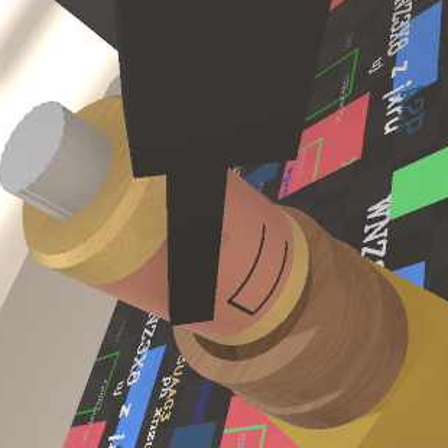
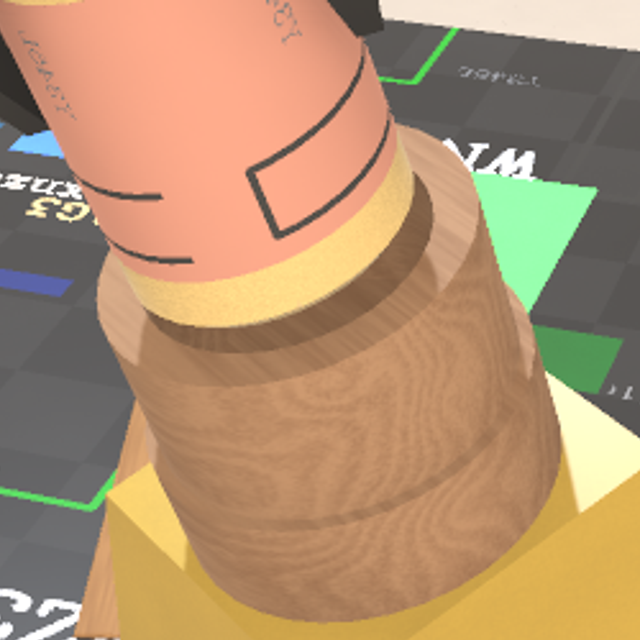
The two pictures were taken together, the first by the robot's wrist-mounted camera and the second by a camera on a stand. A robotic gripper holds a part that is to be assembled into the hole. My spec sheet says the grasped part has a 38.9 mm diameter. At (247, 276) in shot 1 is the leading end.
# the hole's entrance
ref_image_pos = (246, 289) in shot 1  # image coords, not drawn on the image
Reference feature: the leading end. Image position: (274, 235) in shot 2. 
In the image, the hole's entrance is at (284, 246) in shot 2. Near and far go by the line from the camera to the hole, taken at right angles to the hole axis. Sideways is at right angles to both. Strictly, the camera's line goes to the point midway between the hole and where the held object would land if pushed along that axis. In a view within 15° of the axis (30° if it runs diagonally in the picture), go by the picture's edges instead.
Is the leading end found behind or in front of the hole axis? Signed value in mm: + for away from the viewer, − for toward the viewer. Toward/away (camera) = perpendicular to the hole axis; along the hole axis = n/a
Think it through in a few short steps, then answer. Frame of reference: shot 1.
Shot 1: leading end at (247, 276), hole at (246, 289)
Shot 2: leading end at (274, 235), hole at (284, 246)
Let g be the gap along the axis, d the offset away from shot 1's camera, and s the offset downward in shot 1
s ≈ -3.2 mm
In shot 1 it looks 1.8 mm out along the axis: 0.66 g + 0.75 d + 0.01 s = 1.8
In shot 2 it looks -0.7 mm across the axis (right is positive): 0.93 d - 0.36 s = -0.7
Solving: g = 5.0 mm, d = -2.0 mm
=> -2.0
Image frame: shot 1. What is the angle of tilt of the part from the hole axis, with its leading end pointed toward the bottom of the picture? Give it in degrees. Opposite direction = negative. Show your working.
Leading end at (247, 276)
50 mm back along its center line: (114, 196)
If it were straight, that would be at (118, 185)
The difference has a component of 11.1 px toward the bottom of the picture
At about 4.7 px/mm, that's 11.1 / 4.7 = 2.4 mm
Its back end leans asin(2.4 / 50) = 3° that way, so its leading end points toward the top of the picture
=> -3
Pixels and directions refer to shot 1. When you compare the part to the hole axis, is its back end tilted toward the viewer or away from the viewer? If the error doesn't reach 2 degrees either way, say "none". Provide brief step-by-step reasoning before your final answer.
If it were straight, the part would be seen about 42° from end-on
It's seen about 41° from end-on
Its back end leans 42 - 41 = 1° toward the viewer, so its leading end points away from the viewer
=> none
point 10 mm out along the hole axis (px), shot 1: (225, 275)
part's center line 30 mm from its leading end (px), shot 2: (187, 38)
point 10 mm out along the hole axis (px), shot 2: (261, 186)
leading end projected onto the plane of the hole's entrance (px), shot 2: (285, 264)
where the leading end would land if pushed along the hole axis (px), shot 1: (257, 283)
